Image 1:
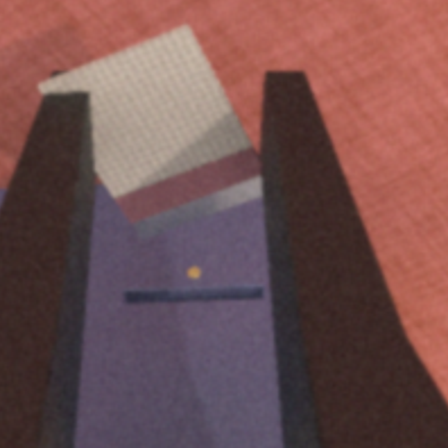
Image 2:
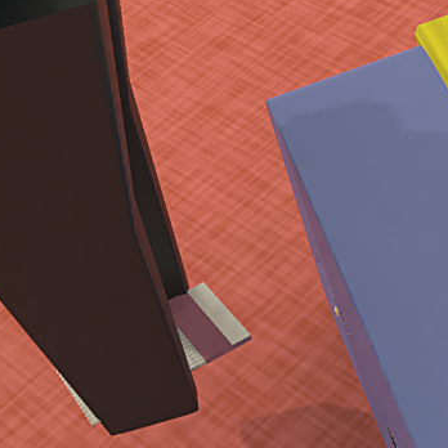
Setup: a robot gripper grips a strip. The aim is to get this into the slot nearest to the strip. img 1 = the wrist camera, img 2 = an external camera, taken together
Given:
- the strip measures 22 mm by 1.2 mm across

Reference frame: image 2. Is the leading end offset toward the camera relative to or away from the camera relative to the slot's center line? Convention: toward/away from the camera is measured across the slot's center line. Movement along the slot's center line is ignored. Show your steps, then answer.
Image 2: leading end at (227, 309), slot at (333, 297)
Image 1: leading end at (207, 212), slot at (192, 294)
Let g be the gap along the axis, d the offset away from image 2's camera, and s the offset downward in image 2
s ≈ -5.0 mm
In image 2 it looks 20.7 mm out along the axis: 1.0 g + 0.05 d = 20.7
In image 1 it looks 4.8 mm across the axis (right is positive): 0.82 d - 0.57 s = 4.8
Solving: g = 20.6 mm, d = 2.4 mm
So: away

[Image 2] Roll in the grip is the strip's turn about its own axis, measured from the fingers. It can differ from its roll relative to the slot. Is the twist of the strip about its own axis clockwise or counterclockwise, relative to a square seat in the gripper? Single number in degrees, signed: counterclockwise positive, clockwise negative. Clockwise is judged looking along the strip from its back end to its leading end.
+6

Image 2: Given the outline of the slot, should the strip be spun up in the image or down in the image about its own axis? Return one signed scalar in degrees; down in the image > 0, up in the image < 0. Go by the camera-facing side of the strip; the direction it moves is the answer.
+9

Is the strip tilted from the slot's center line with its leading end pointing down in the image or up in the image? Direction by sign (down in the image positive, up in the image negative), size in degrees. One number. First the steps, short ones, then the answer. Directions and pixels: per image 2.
Leading end at (227, 309)
30 mm back along its center line: (90, 383)
If it were straight, that would be at (82, 363)
The difference has a component of 21.2 px down in the image
At about 5.17 px/mm, that's 21.2 / 5.17 = 4.1 mm
Its back end leans asin(4.1 / 30) = 8° that way, so its leading end points up in the image
So: -8

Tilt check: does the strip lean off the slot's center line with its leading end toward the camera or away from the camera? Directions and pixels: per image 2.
away

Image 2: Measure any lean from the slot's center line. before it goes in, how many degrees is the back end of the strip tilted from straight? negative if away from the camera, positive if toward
+13°
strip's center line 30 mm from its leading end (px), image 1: (124, 76)
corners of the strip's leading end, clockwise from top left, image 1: (141, 234), (274, 185), (275, 190), (142, 239)
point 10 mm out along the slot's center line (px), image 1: (184, 253)
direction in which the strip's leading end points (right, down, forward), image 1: [0.39, 0.71, 0.59]
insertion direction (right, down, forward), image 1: [0.14, 0.80, 0.59]
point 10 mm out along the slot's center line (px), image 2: (286, 314)
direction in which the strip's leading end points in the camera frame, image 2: [0.83, -0.43, 0.35]
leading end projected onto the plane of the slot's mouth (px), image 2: (324, 273)
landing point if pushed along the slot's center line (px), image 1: (223, 301)
